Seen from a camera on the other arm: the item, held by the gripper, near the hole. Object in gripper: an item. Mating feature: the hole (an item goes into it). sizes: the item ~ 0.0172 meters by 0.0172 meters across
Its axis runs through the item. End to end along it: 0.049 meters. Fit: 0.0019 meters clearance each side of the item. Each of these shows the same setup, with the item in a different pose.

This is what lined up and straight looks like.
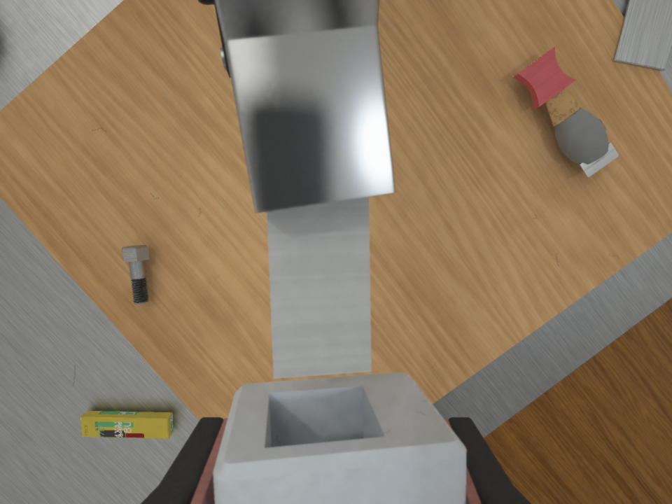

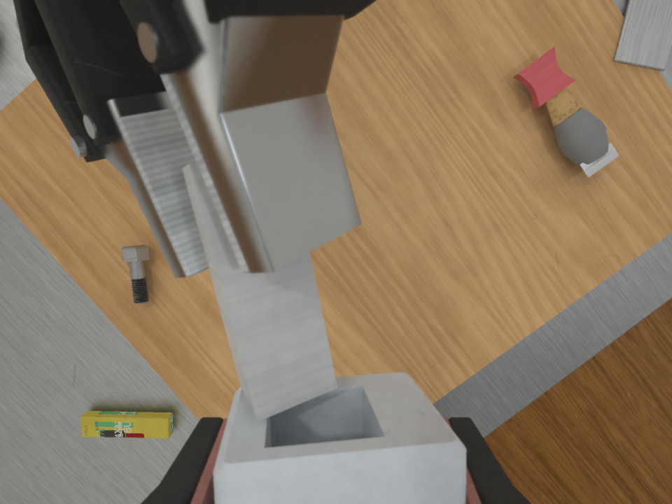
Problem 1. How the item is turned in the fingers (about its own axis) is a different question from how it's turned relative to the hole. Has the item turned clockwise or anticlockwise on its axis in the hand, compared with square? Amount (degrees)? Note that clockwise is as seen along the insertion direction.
Clockwise, 20°
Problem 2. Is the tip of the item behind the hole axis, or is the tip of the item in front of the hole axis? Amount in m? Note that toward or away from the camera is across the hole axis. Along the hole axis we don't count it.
Behind, 0.0085 m
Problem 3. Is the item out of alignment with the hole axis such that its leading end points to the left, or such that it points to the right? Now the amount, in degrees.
Right, 10°
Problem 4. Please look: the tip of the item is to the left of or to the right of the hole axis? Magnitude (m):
Left, 0.0070 m
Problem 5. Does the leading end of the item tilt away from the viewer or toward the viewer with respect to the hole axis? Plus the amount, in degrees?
Away, 7°
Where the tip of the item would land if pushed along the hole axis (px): (286, 395)
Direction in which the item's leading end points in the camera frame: [0.18, 0.96, 0.23]

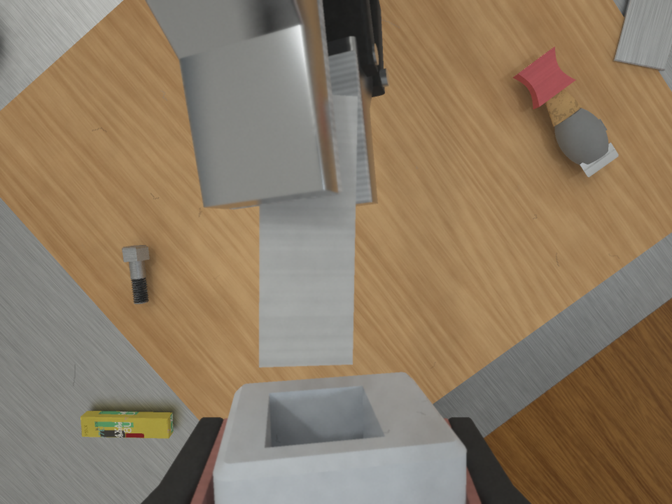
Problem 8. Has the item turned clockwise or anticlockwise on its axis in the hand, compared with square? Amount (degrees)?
Anticlockwise, 24°
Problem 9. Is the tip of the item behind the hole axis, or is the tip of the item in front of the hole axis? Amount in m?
Behind, 0.0039 m
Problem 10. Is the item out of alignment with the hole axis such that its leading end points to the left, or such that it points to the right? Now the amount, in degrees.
Left, 2°
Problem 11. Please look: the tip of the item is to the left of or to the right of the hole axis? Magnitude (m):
Left, 0.0029 m
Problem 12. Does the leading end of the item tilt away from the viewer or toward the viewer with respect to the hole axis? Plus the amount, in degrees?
Toward, 2°
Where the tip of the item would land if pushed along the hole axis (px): (305, 403)
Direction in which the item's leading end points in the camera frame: [-0.02, 1.00, 0.07]

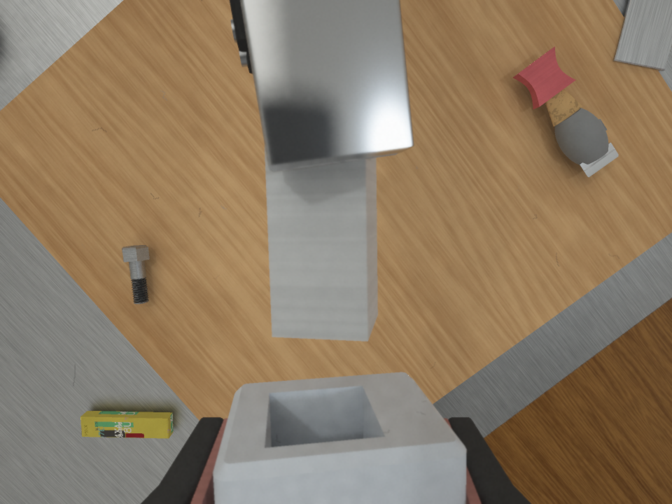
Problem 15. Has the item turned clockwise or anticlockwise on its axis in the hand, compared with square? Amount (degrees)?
Clockwise, 19°
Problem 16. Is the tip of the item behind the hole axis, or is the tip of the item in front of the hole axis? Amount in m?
Behind, 0.0002 m
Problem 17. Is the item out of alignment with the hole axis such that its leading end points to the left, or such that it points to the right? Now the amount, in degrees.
0°
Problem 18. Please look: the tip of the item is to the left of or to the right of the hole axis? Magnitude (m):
Right, 0.0022 m
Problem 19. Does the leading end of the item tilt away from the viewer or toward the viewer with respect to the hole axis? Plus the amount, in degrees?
0°
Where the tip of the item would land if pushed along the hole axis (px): (331, 411)
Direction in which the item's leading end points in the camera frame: [0.02, 0.99, 0.11]
